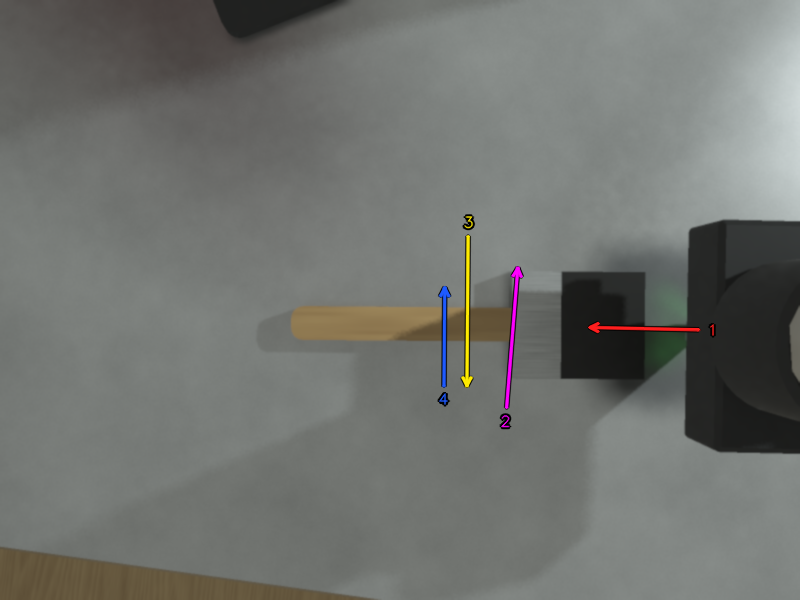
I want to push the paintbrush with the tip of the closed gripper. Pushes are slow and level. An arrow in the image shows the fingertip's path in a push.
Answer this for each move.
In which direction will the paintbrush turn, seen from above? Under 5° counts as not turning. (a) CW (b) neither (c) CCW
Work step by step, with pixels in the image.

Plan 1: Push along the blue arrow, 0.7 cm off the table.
Center of mass: (511, 324)
Path: (443, 385) to (444, 287)
Looking along the push, its line passes 3.6 cm left of the center of mass.
Pushing on the left turns it clockwise.
Answer: a
